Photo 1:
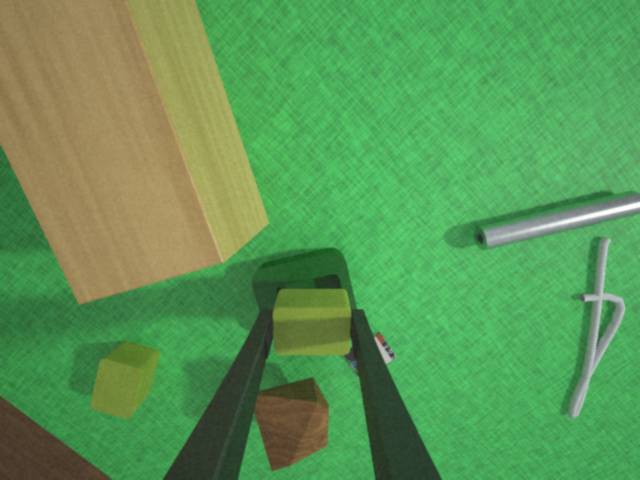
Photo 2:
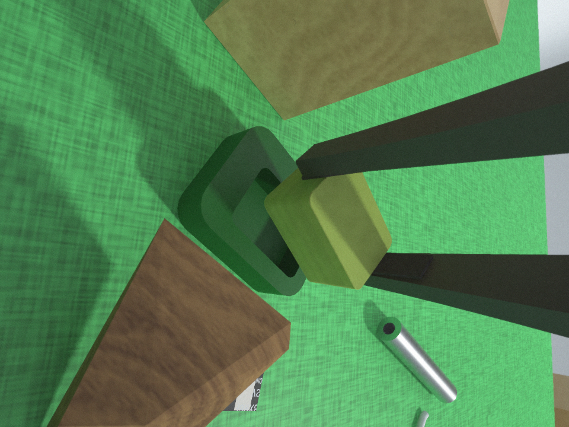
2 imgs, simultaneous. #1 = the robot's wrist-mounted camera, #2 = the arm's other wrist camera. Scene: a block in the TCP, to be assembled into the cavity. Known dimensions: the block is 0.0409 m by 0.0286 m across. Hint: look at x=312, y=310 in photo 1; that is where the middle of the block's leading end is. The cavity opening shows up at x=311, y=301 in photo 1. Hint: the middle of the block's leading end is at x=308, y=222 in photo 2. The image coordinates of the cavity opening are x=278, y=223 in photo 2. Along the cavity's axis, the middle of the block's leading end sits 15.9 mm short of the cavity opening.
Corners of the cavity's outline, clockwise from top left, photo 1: x=274, y=287, x=338, y=272, x=348, y=314, x=286, y=328
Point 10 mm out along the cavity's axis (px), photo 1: x=311, y=307
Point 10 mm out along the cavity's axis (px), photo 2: x=295, y=222
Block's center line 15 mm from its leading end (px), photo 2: x=337, y=222
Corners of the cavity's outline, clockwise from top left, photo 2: x=264, y=163, x=318, y=227, x=292, y=281, x=228, y=218
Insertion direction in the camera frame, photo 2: [-0.70, 0.07, 0.71]
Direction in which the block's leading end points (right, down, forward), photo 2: [-0.65, 0.02, 0.76]
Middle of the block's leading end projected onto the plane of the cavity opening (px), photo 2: x=281, y=224
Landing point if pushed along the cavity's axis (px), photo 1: x=313, y=299
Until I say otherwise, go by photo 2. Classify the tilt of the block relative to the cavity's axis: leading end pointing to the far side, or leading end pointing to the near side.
Far side
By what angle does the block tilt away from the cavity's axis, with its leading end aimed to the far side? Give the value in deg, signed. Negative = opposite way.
4
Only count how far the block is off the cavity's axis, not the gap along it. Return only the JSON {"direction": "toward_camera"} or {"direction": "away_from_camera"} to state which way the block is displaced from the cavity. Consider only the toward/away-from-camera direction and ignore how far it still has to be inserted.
{"direction": "away_from_camera"}
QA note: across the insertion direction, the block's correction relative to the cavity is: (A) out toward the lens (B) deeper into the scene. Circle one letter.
A
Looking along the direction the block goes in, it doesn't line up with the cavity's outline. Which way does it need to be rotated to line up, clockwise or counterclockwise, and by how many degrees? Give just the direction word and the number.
counterclockwise 13
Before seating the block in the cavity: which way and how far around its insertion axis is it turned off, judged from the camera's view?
clockwise 13°
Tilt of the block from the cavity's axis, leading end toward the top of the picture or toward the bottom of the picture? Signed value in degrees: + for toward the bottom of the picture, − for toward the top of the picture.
-2
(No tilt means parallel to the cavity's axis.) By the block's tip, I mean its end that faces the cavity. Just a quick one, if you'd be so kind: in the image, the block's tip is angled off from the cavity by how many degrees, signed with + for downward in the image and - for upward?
-2°
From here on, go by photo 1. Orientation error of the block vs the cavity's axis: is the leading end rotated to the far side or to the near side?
Near side
